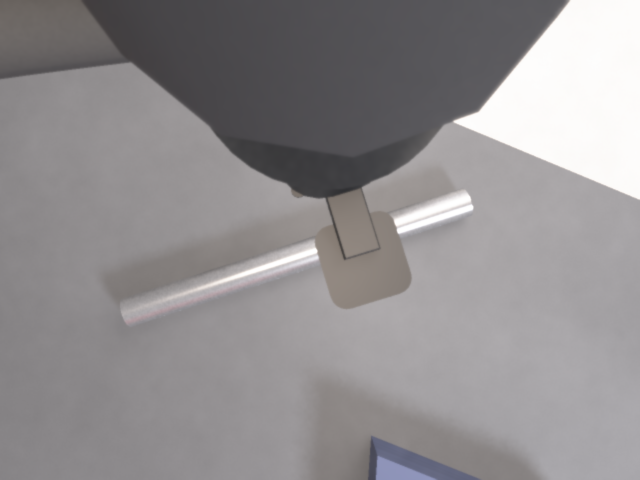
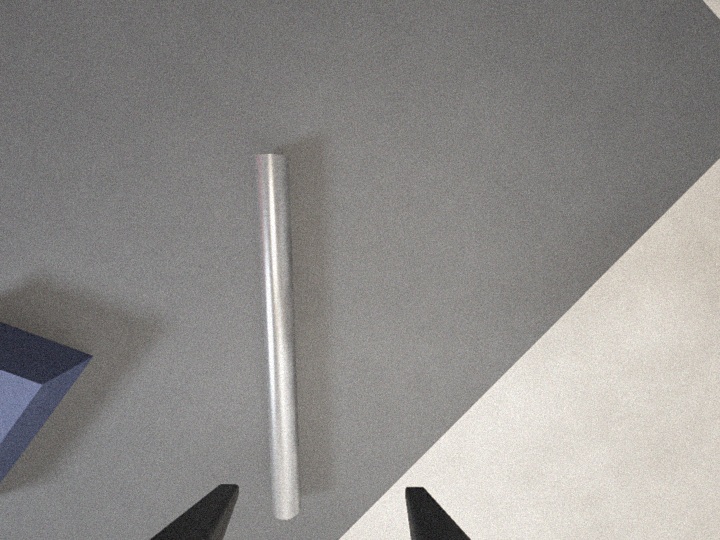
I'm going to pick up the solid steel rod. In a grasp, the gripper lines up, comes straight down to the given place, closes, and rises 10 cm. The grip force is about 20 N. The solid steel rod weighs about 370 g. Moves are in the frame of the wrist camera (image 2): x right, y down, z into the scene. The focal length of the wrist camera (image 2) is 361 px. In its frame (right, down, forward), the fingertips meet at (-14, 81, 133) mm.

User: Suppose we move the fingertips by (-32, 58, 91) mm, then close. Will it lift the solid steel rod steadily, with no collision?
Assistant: No.

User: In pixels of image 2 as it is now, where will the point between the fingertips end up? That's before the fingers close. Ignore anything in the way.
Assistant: (286, 494)

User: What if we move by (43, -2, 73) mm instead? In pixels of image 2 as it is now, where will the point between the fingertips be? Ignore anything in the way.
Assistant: (410, 408)

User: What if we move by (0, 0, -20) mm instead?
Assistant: (315, 529)

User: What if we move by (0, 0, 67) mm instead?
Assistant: (334, 417)

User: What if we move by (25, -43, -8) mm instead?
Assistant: (391, 379)

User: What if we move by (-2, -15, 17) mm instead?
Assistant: (322, 429)

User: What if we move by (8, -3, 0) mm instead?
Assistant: (342, 483)

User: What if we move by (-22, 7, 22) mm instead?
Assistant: (275, 475)
